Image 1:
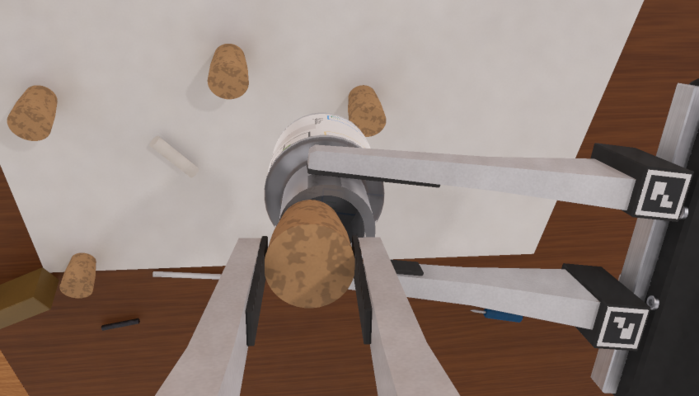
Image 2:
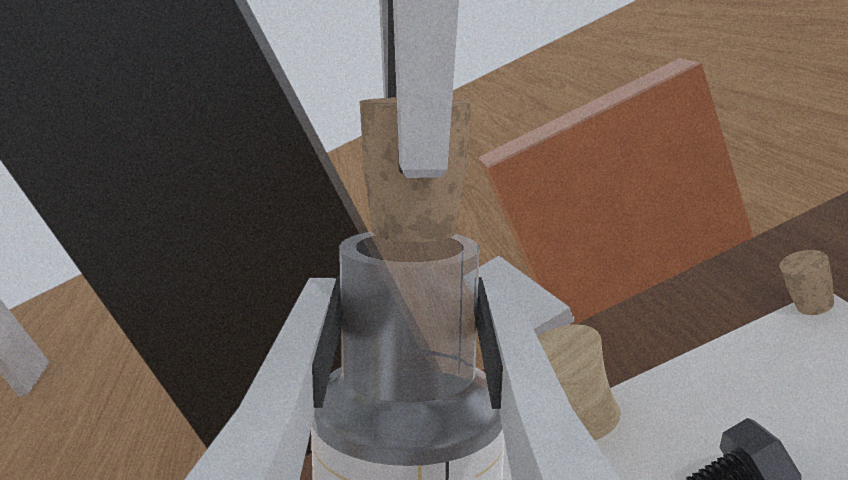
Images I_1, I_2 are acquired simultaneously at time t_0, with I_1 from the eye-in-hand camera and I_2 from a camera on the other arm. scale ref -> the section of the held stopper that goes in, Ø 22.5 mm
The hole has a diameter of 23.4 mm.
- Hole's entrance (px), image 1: (326, 231)
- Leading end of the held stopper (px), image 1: (310, 228)
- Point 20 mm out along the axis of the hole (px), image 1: (328, 257)
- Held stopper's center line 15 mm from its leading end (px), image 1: (310, 247)
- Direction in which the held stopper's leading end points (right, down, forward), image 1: [-0.06, -0.30, 0.95]
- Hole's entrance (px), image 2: (409, 246)
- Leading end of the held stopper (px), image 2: (414, 230)
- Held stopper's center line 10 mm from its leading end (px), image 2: (414, 186)
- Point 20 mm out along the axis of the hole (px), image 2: (410, 154)
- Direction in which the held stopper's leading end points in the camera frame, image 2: [-0.01, 0.96, 0.27]
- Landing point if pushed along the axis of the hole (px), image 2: (414, 239)
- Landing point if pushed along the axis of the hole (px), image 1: (310, 226)
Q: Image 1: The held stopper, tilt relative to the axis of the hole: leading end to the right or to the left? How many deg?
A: 0°
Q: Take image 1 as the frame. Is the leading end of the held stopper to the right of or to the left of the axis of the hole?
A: Left
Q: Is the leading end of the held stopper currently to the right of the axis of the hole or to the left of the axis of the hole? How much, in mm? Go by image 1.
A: 5.1 mm left
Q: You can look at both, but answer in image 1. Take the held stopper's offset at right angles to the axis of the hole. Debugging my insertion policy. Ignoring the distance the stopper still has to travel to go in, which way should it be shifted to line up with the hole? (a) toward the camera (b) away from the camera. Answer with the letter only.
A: b
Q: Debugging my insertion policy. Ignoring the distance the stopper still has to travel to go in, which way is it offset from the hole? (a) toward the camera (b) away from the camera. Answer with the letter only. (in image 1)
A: a
